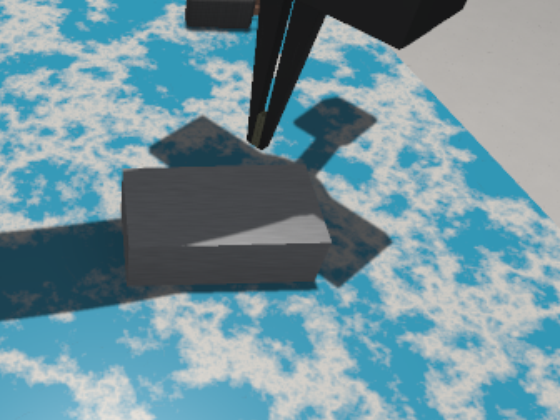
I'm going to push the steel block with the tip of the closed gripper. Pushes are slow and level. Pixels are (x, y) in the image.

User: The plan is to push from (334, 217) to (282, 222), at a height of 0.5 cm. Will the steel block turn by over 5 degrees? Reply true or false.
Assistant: false
